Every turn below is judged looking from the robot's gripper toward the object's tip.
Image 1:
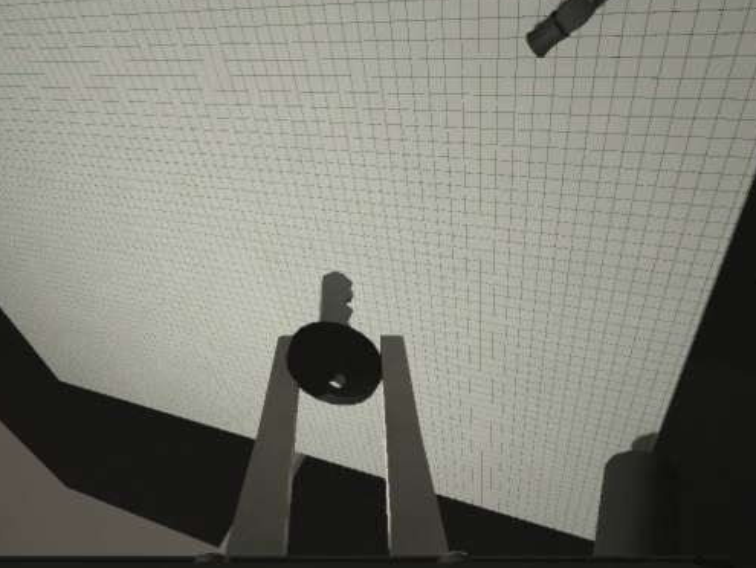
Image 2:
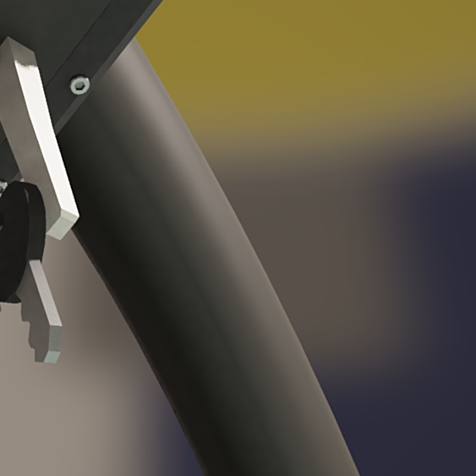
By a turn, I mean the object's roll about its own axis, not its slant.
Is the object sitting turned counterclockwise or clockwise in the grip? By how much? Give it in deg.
clockwise, 18.2°
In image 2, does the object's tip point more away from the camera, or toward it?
toward
